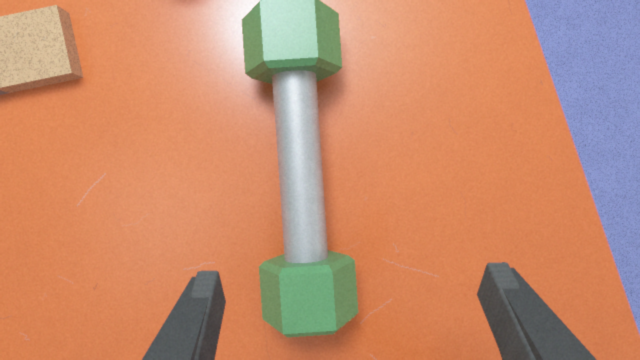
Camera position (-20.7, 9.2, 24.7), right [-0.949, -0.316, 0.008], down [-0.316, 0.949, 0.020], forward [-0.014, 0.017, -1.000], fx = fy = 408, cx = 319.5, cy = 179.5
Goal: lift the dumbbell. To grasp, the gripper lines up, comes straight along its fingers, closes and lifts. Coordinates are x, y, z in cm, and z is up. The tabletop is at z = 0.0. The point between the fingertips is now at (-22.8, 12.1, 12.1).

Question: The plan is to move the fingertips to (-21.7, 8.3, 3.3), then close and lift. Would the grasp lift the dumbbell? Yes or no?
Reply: No

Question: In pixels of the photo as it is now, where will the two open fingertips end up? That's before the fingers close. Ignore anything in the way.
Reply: (264, 162) and (417, 158)

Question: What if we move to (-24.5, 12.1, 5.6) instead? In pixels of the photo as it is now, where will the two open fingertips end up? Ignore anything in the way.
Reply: (289, 258) and (458, 253)

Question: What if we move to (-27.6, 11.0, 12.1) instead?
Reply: (379, 299) and (635, 292)

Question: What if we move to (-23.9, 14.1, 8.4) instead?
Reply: (255, 314) and (454, 309)

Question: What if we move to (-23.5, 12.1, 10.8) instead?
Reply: (250, 281) and (484, 275)

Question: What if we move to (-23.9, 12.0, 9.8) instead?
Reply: (267, 274) and (484, 267)

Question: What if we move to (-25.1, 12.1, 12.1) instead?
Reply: (291, 308) and (548, 301)

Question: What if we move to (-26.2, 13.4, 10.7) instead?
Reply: (312, 339) and (542, 332)

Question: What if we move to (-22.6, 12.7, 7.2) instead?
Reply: (240, 265) and (426, 259)
